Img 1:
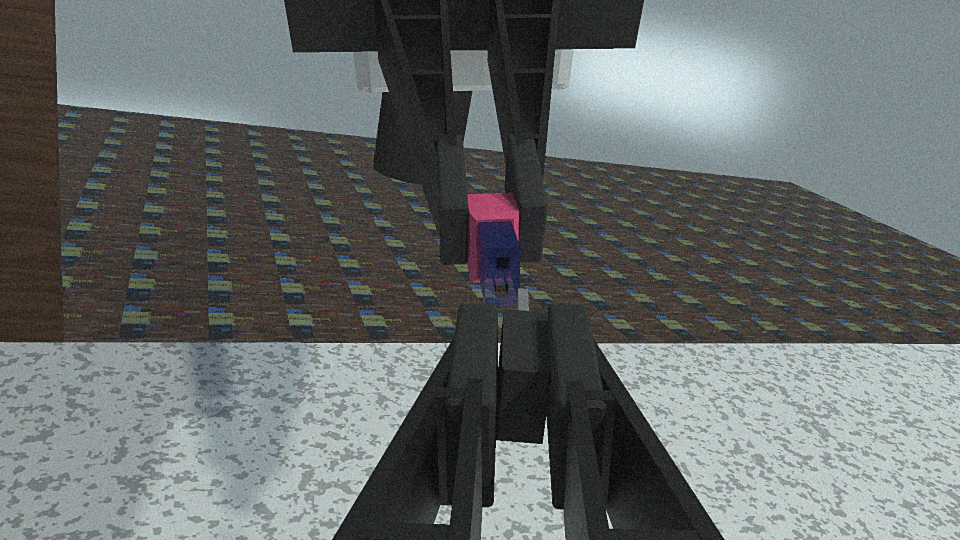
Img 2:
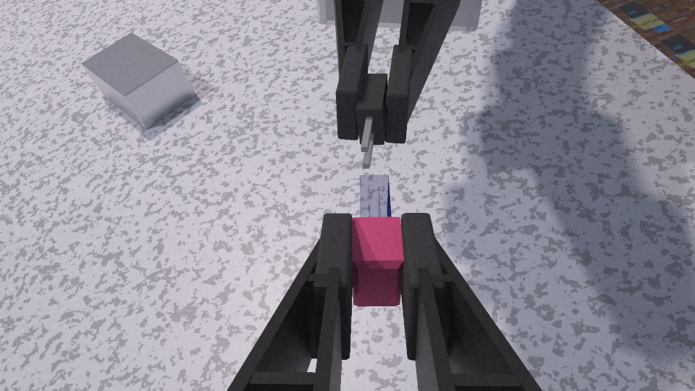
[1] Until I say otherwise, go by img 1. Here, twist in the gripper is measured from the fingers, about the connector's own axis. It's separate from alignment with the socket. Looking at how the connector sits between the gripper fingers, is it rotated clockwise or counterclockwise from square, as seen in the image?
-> Clockwise

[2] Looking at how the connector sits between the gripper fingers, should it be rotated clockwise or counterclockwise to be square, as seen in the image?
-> Counterclockwise

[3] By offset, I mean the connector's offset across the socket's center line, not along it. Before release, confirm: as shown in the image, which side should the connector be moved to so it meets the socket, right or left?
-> Left

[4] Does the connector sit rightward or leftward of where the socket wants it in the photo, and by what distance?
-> Rightward, 2 mm

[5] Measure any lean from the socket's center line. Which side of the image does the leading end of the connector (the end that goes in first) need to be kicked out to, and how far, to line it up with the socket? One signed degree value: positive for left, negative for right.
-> 7°

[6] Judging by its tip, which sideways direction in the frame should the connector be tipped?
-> Left

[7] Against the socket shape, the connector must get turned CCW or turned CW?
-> CCW
